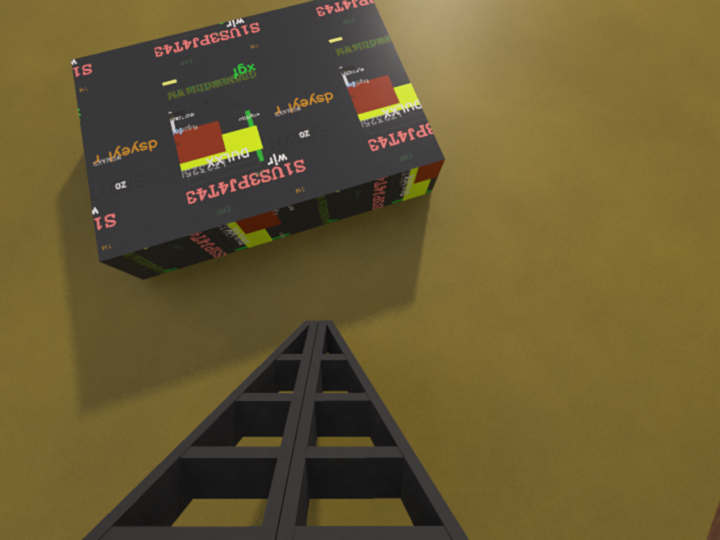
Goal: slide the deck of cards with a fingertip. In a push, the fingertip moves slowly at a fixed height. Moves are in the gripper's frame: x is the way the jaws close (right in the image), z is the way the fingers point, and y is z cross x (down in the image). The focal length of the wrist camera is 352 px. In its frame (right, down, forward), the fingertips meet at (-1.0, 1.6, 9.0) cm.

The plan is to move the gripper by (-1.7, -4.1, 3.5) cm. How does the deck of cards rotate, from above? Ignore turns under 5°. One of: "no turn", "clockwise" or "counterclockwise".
no turn

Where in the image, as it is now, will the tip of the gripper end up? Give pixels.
(266, 150)
